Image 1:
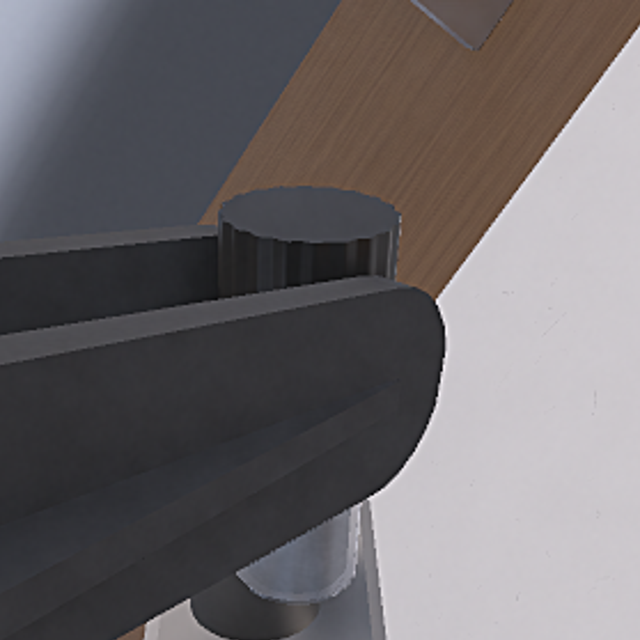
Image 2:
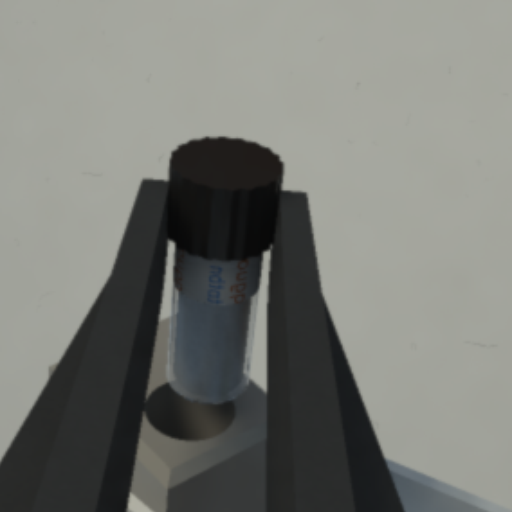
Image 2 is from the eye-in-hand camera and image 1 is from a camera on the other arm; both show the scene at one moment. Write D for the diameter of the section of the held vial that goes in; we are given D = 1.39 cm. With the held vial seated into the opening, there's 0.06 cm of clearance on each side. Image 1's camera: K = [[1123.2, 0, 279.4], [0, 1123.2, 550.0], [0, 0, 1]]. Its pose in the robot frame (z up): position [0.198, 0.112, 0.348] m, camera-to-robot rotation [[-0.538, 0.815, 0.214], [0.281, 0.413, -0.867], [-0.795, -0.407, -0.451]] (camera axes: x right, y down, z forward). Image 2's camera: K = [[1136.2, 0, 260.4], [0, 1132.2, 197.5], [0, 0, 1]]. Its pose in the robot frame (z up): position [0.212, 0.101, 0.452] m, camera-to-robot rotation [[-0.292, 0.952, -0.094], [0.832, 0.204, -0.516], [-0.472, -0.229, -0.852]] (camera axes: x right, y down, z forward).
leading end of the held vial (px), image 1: (295, 572)
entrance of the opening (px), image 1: (255, 600)
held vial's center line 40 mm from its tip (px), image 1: (309, 228)
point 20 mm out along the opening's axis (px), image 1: (253, 450)
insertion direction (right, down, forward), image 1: [0.00, 0.81, 0.58]
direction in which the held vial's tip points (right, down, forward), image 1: [-0.03, 0.83, 0.56]
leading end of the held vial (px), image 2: (207, 380)
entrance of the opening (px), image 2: (190, 409)
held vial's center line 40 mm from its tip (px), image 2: (226, 171)
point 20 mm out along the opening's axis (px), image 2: (197, 313)
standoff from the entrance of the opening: 3.0 mm
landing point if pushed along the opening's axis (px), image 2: (206, 393)
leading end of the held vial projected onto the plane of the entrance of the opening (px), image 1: (294, 592)
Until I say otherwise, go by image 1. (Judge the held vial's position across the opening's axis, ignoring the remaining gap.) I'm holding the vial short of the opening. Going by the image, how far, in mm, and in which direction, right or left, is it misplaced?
4.6 mm, right
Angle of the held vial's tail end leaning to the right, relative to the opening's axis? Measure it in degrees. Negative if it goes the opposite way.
+1
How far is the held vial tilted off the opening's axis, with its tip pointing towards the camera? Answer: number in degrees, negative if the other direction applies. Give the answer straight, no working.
+1
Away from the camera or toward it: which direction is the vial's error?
Away from the camera.
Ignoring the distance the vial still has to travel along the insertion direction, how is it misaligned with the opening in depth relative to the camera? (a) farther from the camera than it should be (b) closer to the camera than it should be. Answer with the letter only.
a
